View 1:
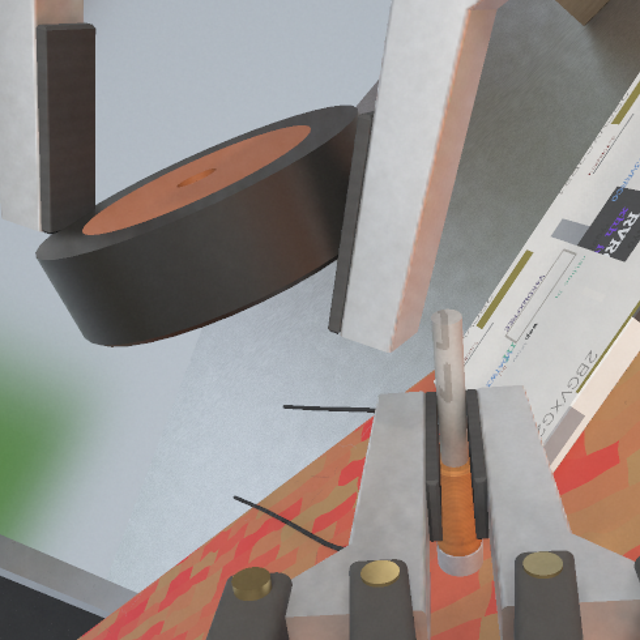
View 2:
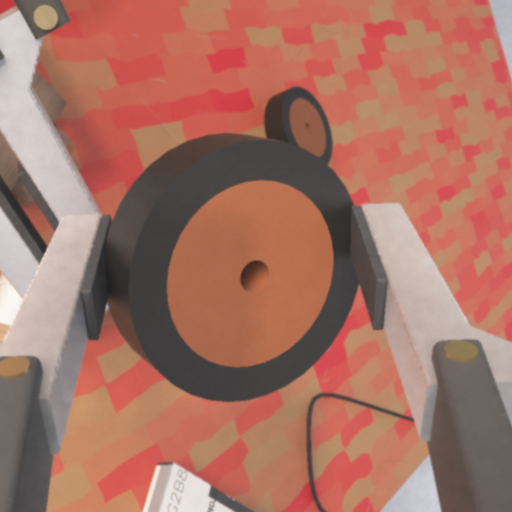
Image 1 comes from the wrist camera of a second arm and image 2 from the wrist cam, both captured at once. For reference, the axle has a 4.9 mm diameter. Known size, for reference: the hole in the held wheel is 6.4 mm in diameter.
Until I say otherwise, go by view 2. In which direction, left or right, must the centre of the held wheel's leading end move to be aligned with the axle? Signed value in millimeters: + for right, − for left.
-32
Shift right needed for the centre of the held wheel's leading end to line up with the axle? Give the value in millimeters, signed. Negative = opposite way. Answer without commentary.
-32
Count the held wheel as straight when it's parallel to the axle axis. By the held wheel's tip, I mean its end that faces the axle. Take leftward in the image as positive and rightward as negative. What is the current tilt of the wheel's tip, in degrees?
18°
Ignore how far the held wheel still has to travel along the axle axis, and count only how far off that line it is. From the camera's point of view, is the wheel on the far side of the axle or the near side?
The near side
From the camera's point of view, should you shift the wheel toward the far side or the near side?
The far side
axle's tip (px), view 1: [446, 317]
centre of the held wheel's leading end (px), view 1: [238, 263]
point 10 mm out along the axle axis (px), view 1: [443, 258]
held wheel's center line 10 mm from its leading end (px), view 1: [208, 202]
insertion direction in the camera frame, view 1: [0.08, 0.77, 0.63]
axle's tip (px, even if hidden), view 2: [75, 302]
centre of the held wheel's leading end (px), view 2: [220, 259]
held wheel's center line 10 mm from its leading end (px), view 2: [244, 271]
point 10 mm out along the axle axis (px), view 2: [75, 318]
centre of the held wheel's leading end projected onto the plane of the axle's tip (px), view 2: [213, 248]
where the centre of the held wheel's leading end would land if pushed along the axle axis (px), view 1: [249, 317]
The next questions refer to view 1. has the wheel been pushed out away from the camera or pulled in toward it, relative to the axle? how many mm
pushed out away from the camera, 8 mm
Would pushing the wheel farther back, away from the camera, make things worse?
Yes
